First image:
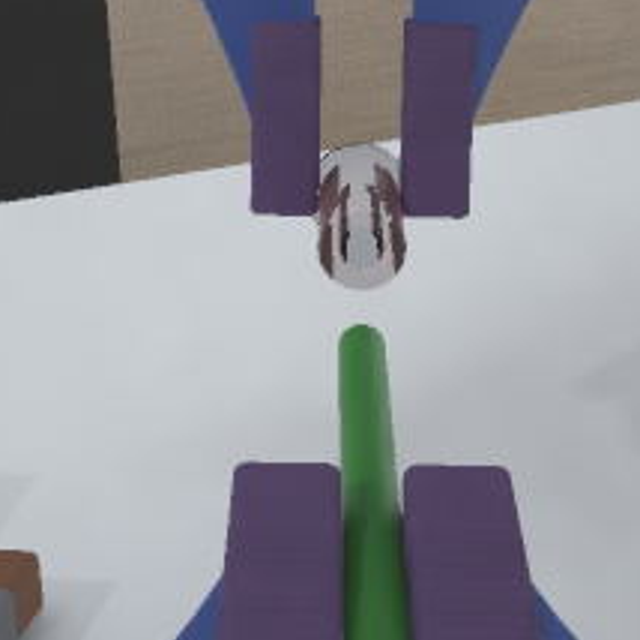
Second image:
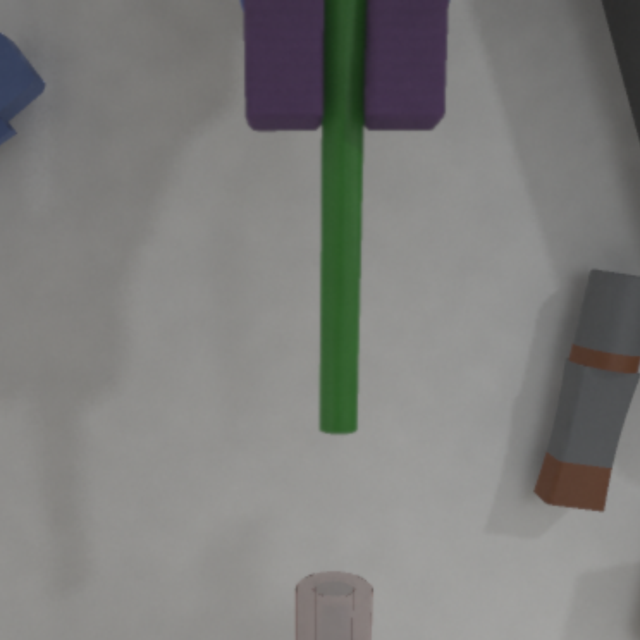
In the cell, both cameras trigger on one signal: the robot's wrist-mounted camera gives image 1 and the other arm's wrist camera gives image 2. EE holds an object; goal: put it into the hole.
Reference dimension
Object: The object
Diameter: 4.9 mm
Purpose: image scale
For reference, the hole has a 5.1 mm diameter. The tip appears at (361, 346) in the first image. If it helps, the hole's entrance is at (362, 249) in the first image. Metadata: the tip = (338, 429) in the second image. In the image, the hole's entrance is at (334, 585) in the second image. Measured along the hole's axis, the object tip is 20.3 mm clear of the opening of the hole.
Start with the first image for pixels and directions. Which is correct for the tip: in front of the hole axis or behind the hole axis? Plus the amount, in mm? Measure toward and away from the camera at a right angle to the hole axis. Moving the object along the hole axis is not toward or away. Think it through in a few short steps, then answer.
The first image: tip at (361, 346), hole at (362, 249)
The second image: tip at (338, 429), hole at (334, 585)
Let g be the gap along the axis, d the offset away from the first image's camera, and s the offset to the right in the first image
s ≈ -0.6 mm
In the first image it looks 9.9 mm out along the axis: 0.33 g + 0.95 d + 0.01 s = 9.9
In the second image it looks 19.9 mm out along the axis: 0.91 g + 0.42 d - 0.05 s = 19.9
Solving: g = 20.3 mm, d = 3.4 mm
Answer: 3.4 mm behind
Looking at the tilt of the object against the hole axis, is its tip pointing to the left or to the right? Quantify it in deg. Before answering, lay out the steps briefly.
Tip at (361, 346)
50 mm back along its center line: (376, 620)
If it were straight, that would be at (376, 620)
The difference has a component of 0.0 px to the right
At about 14.08 px/mm, that's 0.0 / 14.08 = 0.0 mm
Its rear end leans asin(0.0 / 50) = 0° that way
Answer: 0 degrees
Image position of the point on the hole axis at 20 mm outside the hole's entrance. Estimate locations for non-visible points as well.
(366, 313)
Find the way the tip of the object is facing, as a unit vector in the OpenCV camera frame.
[0.01, -0.27, 0.96]
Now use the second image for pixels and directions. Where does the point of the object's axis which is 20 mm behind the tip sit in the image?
(340, 268)
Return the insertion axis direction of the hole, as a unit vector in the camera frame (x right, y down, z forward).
[0.00, 0.95, 0.33]
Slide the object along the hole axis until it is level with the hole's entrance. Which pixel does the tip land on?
(336, 575)
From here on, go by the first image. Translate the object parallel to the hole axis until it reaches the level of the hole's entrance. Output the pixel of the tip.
(358, 278)
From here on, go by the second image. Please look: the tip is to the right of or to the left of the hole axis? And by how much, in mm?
0.2 mm right
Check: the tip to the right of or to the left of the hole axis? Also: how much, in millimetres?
0.2 mm right
